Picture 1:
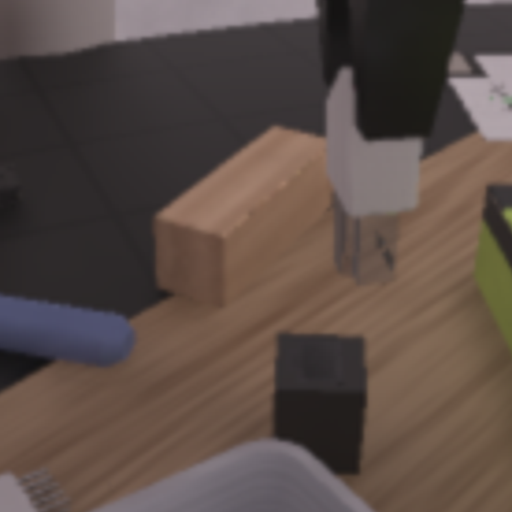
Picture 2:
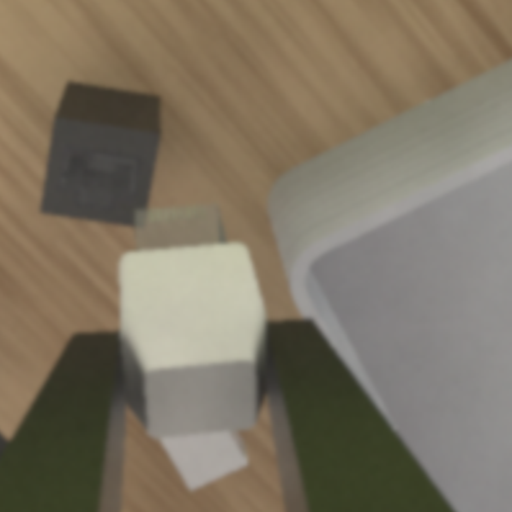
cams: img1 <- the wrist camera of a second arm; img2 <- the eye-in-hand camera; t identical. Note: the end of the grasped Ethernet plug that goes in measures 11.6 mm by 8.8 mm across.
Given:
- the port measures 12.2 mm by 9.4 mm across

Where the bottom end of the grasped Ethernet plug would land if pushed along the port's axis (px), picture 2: [173, 149]
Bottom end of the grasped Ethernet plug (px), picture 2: [177, 227]
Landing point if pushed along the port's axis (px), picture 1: [355, 400]
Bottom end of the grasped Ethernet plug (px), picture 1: [367, 265]
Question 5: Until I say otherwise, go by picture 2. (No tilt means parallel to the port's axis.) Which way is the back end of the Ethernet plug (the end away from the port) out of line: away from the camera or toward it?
Away from the camera
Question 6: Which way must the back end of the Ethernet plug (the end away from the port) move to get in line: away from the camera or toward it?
Toward it
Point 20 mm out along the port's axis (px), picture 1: [326, 276]
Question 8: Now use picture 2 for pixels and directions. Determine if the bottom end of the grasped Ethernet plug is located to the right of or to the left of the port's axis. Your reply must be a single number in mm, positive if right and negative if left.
13
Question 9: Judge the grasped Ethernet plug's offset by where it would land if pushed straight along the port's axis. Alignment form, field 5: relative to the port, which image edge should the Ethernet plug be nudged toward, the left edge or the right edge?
Left edge
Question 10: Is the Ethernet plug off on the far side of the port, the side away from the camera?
No
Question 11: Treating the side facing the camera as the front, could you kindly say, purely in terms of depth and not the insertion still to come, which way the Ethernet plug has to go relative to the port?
Toward the back
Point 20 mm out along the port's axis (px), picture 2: [91, 225]
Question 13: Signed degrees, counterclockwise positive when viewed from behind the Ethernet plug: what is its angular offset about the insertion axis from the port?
+13
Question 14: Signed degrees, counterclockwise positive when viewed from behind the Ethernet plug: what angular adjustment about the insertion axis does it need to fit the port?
-13
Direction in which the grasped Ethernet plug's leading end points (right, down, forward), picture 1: [0.02, 0.76, 0.65]
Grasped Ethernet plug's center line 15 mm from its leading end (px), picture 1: [370, 191]
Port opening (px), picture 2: [99, 174]
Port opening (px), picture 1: [320, 361]
